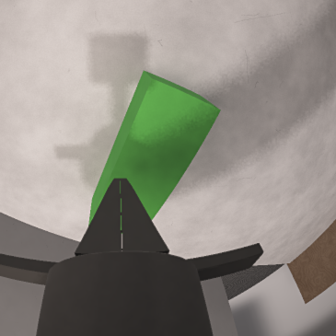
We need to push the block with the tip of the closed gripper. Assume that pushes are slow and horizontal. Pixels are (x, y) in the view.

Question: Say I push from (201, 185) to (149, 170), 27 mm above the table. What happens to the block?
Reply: It slides along with almost no turn.
